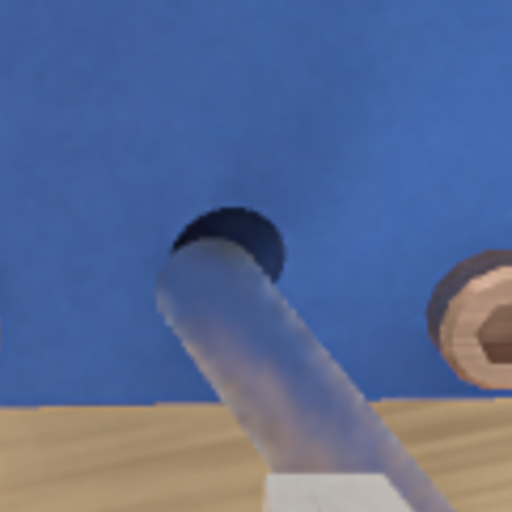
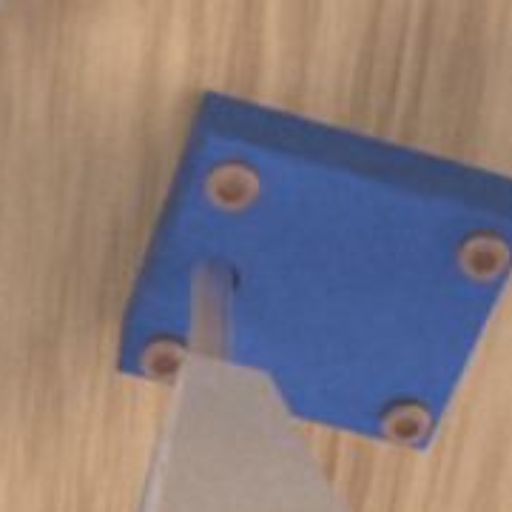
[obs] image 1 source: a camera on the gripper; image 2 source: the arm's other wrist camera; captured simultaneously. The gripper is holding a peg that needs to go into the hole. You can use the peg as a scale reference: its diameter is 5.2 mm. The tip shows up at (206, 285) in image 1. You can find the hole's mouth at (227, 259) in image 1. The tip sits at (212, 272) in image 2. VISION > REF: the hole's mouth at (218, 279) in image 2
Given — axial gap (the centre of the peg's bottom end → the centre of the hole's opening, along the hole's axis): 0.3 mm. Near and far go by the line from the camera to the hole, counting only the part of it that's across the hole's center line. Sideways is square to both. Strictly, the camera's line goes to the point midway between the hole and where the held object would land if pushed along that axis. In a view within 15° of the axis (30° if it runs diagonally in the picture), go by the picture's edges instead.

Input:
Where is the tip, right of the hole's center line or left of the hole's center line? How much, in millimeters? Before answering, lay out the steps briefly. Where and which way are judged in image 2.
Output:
Tip at (212, 272), hole at (218, 279)
Gap along the axis ≈ 0.3 mm
Pushed straight in, it lands at (212, 270)
Its miss has a component of 6.0 px left
Scale that way ≈ 7.44 px/mm
Offset = 6.0 / 7.44 = 0.8 mm
So: 0.8 mm left

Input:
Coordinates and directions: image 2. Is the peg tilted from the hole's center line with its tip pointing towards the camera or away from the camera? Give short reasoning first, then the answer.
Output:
Tip at (212, 272)
10 mm back along its center line: (210, 328)
If it were straight, that would be at (211, 324)
The difference has a component of 4.5 px away from the camera
At about 6.62 px/mm, that's 4.5 / 6.62 = 0.7 mm
Its tail end leans asin(0.7 / 10) = 4° that way, so its tip points towards the camera
So: towards

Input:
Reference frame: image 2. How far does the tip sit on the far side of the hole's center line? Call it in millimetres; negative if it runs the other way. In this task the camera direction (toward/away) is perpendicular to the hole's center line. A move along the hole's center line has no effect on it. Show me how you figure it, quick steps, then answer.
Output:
Image 2: tip at (212, 272), hole at (218, 279)
Image 1: tip at (206, 285), hole at (227, 259)
Let g be the gap along the axis, d the offset away from image 2's camera, and s the offset to the right in image 2
s ≈ -0.8 mm
In image 2 it looks -0.9 mm out along the axis: 0.62 g + 0.79 d = -0.9
In image 1 it looks -1.6 mm across the axis (right is positive): 0.97 d + 0.26 s = -1.6
Solving: g = 0.4 mm, d = -1.4 mm
So: -1.4
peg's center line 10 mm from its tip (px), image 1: (292, 401)
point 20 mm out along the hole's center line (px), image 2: (218, 390)
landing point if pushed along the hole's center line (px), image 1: (203, 281)

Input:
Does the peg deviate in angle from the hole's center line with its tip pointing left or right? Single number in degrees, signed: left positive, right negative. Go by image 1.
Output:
4

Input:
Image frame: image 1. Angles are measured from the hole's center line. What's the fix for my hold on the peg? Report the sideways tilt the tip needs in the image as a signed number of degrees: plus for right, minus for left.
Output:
4°
